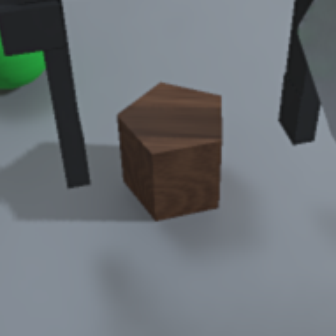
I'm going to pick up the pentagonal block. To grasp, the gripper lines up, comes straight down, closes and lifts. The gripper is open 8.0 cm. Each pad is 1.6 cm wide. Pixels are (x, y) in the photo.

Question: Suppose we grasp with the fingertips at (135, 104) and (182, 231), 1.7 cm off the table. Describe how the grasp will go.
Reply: It's held firmly, and lifts cleanly.
